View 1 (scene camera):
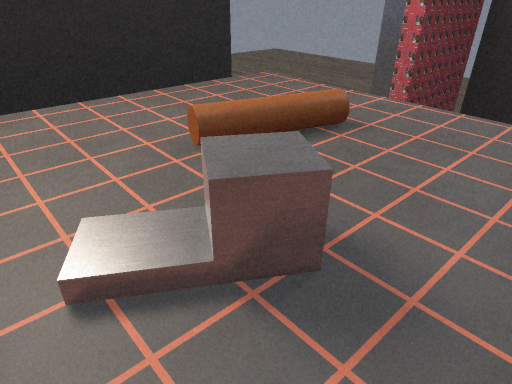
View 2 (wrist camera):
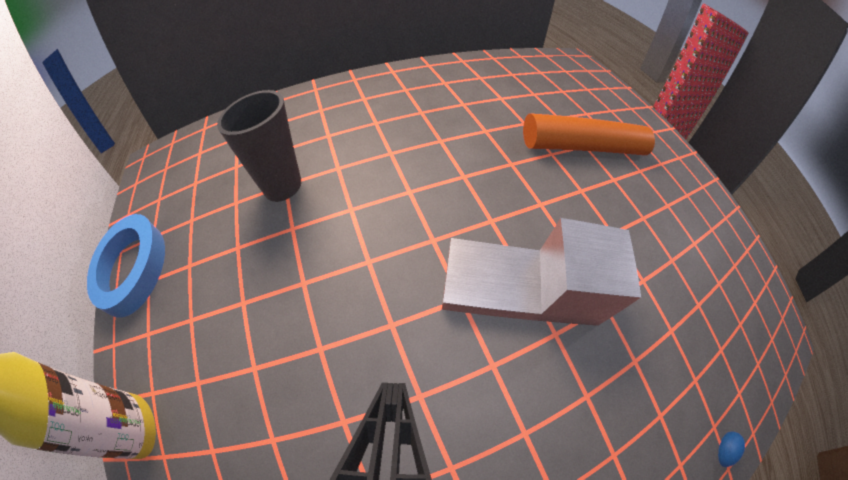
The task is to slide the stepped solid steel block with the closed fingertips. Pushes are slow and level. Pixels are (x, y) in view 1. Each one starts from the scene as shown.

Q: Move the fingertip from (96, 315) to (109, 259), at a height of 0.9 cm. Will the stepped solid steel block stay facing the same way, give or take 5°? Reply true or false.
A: false

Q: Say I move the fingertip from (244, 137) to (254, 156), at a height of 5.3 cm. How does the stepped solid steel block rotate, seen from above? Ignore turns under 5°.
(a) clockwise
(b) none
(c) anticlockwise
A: a

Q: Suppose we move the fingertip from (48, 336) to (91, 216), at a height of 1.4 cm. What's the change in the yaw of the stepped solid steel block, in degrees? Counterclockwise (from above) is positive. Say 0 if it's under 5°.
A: -33

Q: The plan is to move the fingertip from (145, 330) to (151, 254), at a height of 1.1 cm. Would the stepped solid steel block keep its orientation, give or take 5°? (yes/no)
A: no

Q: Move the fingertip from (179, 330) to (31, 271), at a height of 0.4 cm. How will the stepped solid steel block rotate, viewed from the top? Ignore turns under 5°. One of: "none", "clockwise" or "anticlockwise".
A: clockwise

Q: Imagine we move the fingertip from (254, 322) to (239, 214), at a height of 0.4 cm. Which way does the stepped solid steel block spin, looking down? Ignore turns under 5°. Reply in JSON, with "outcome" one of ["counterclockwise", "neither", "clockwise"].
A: {"outcome": "counterclockwise"}
